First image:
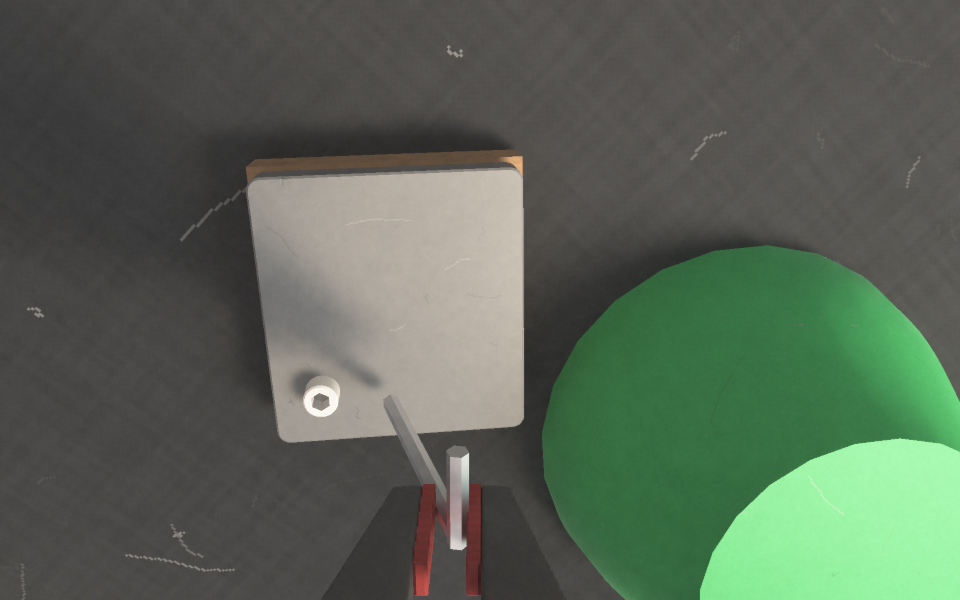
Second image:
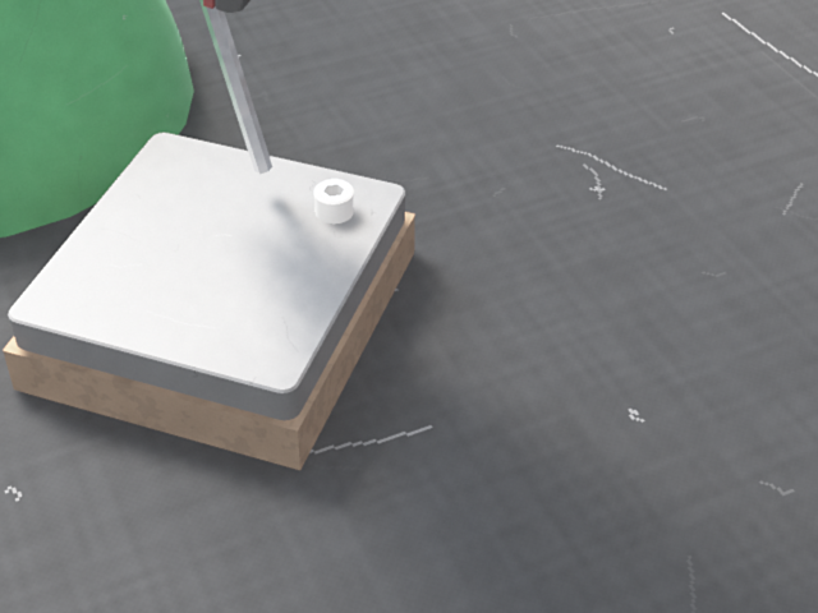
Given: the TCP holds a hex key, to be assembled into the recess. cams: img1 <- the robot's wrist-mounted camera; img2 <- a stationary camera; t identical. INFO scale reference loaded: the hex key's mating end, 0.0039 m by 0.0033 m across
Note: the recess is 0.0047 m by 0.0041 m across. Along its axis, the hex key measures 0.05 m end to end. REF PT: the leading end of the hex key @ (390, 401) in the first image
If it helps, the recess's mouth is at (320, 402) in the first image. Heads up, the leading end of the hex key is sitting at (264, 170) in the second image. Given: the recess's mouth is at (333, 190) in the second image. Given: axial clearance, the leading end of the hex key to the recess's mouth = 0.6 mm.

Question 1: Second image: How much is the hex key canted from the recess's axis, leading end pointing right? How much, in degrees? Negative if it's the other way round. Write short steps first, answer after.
Leading end at (264, 170)
30 mm back along its center line: (222, 39)
If it were straight, that would be at (254, 46)
The difference has a component of 31.9 px left
At about 5.18 px/mm, that's 31.9 / 5.18 = 6.2 mm
Its tail end leans asin(6.2 / 30) = 12° that way, so its leading end points right
=> 12
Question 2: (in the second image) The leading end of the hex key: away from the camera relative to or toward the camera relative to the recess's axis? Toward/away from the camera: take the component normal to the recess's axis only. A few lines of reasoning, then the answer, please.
The second image: leading end at (264, 170), recess at (333, 190)
The first image: leading end at (390, 401), recess at (320, 402)
Let g be the gap along the axis, d the offset away from the second image's camera, and s the offset to the right in the second image
s ≈ -14.1 mm
In the second image it looks 4.7 mm out along the axis: 0.78 g + 0.62 d + 0.02 s = 4.7
In the first image it looks 15.4 mm across the axis (right is positive): 0.66 d - 0.75 s = 15.4
Solving: g = 0.6 mm, d = 7.3 mm
=> away
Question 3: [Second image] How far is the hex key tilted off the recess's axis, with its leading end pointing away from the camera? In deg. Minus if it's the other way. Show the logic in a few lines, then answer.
If it were straight, the hex key would be seen about 53° from end-on
It's seen about 63° from end-on
Its tail end leans 63 - 53 = 10° away from the camera, so its leading end points toward the camera
=> -10
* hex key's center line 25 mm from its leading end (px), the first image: (420, 460)
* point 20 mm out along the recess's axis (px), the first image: (310, 447)
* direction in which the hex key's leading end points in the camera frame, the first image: [-0.35, -0.36, 0.87]
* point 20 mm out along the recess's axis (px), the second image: (330, 109)
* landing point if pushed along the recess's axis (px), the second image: (264, 172)
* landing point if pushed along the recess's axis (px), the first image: (390, 400)
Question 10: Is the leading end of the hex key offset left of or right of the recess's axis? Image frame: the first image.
right
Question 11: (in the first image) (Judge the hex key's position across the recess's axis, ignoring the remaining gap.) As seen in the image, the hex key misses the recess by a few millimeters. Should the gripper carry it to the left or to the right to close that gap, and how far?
To the left, 15.7 mm
